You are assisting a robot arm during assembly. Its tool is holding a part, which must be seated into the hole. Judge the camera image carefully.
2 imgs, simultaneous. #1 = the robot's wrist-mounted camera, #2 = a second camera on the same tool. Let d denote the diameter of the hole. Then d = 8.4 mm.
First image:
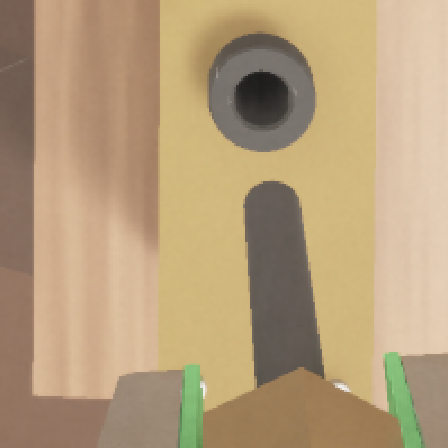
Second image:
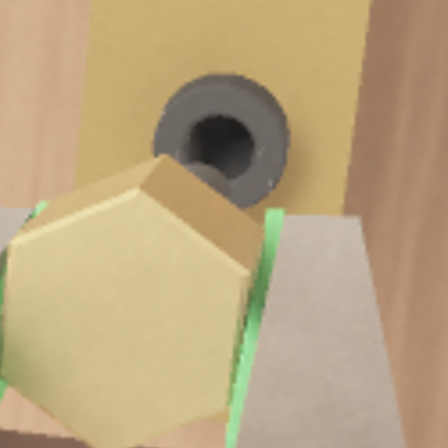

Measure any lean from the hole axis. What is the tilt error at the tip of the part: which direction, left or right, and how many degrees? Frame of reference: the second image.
Right, 3°

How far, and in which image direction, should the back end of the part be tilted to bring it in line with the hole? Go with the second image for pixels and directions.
3° to the right

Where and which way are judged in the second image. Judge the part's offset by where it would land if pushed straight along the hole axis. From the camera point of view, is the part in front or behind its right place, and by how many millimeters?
In front, 3 mm

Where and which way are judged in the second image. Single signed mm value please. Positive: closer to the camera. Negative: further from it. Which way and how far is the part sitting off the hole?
3

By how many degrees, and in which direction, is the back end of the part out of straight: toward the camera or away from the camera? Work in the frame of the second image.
8°, toward the camera
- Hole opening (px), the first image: (262, 100)
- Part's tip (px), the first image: (272, 206)
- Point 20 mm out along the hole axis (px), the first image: (268, 167)
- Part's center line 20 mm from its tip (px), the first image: (285, 331)
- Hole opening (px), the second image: (219, 150)
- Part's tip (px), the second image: (198, 197)
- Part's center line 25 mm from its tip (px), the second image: (167, 248)
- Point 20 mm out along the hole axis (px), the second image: (202, 207)
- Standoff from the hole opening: 24 mm
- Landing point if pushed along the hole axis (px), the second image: (219, 128)
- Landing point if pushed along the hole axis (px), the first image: (263, 118)
